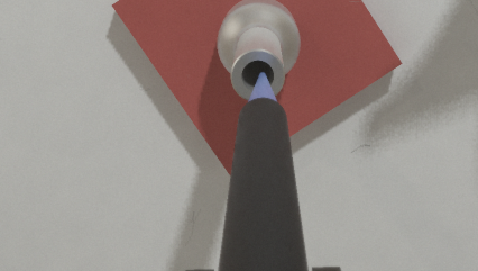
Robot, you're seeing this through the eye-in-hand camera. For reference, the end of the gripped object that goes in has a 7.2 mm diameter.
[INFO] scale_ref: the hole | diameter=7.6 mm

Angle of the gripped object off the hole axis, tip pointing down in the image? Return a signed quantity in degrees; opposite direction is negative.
0

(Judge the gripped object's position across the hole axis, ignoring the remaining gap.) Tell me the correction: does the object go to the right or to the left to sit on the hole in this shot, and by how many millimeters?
To the left, 1 millimeter

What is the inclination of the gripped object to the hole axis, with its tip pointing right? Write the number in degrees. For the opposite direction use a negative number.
0

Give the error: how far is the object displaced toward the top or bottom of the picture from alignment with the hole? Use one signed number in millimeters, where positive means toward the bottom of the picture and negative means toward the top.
-1 mm

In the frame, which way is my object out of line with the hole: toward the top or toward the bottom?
top

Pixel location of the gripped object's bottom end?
[262, 75]

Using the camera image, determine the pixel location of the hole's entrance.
[257, 76]

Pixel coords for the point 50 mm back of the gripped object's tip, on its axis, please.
[262, 148]

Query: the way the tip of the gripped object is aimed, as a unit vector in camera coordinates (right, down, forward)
[-0.04, -0.10, 0.99]

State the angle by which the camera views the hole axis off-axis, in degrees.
13°

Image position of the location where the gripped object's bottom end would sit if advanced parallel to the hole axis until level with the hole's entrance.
[262, 73]

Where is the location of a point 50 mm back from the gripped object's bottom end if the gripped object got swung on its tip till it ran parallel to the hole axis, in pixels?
[262, 148]
